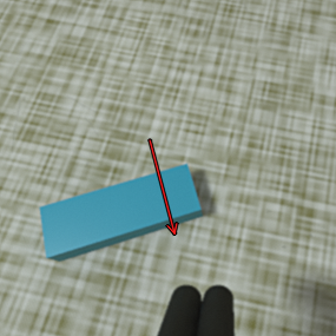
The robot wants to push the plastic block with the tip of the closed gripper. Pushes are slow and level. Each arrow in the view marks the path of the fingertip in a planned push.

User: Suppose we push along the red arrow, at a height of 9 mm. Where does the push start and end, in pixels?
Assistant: From (149, 140) to (174, 233)

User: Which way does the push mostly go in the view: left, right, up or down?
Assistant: down

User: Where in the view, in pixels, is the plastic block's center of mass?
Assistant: (124, 211)

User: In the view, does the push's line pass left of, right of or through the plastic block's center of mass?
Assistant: Right of it

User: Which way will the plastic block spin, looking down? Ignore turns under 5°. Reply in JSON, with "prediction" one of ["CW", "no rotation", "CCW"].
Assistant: {"prediction": "CW"}
